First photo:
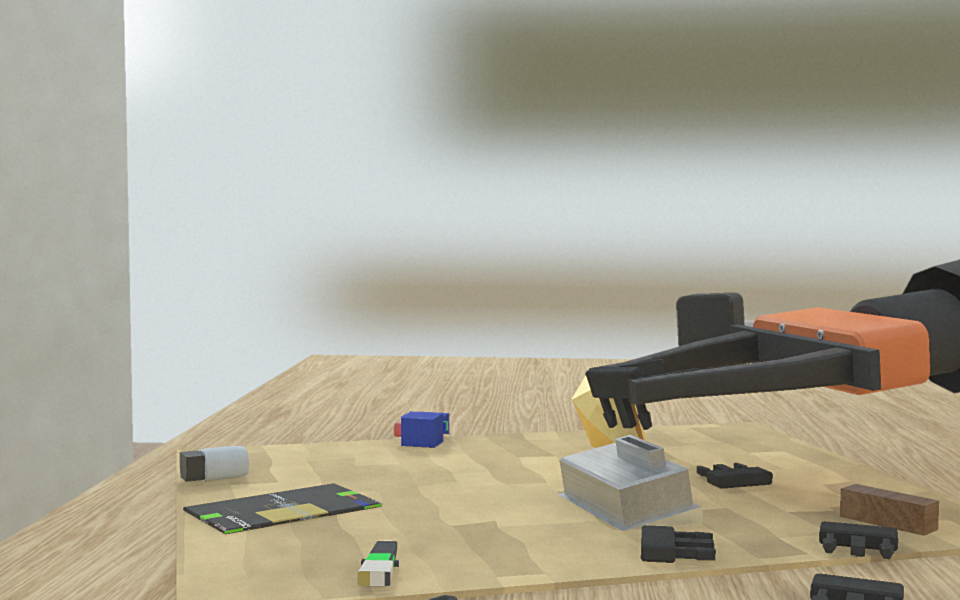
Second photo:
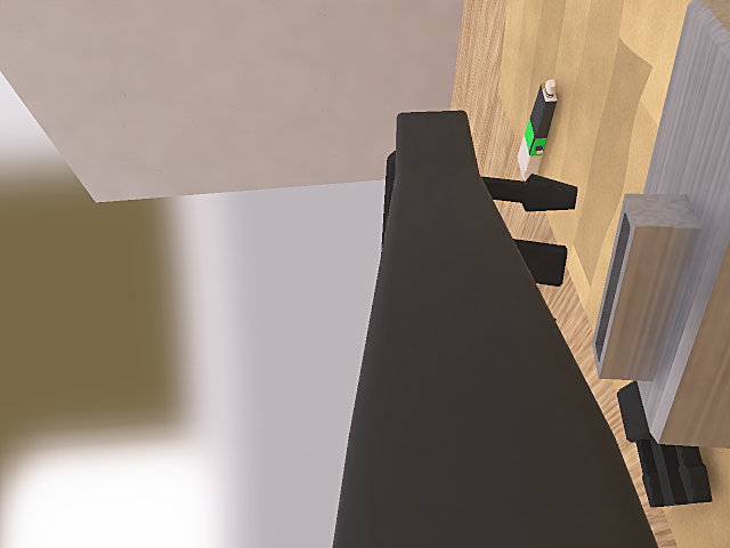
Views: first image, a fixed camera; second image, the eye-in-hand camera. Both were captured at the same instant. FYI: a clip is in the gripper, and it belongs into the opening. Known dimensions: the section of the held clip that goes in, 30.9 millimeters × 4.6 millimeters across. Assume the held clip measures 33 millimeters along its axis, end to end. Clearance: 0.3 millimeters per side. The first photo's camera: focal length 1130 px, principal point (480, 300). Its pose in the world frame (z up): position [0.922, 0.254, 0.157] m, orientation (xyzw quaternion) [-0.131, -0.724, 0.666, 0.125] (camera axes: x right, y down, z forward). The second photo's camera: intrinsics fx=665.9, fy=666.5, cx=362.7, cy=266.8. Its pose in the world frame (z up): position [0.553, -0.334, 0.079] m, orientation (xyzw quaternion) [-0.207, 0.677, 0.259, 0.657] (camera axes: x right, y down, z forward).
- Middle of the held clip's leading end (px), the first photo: (630, 427)
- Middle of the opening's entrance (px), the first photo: (638, 443)
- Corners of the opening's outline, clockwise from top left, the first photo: (620, 438), (628, 436), (658, 448), (649, 450)
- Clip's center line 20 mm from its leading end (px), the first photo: (618, 391)
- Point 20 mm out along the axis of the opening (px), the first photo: (633, 406)
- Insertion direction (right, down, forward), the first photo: [0.16, 0.98, 0.14]
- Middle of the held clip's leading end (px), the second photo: (565, 266)
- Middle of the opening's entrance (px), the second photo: (611, 292)
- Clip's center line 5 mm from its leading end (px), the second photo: (536, 262)
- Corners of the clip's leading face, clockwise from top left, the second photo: (577, 186), (577, 192), (552, 343), (554, 332)
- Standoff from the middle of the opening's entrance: 0.8 cm
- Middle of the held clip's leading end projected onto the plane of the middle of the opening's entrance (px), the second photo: (614, 268)
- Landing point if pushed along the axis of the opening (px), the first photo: (632, 442)

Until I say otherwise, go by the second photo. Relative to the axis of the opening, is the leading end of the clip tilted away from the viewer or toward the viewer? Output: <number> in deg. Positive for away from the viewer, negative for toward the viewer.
-7.8

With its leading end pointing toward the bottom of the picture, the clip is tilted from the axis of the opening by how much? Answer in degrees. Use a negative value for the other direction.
6.7

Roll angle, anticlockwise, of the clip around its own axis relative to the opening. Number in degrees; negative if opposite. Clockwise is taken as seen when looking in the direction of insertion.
19.2

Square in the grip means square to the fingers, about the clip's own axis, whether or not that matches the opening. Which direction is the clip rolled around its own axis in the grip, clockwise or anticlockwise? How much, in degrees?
19.3 degrees anticlockwise

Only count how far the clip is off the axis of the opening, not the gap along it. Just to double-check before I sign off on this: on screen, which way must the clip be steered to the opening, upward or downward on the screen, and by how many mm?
Downward, 4 mm

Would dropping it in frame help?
Yes

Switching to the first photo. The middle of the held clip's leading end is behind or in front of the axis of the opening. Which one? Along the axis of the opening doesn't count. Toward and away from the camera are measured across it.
Behind

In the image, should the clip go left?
No
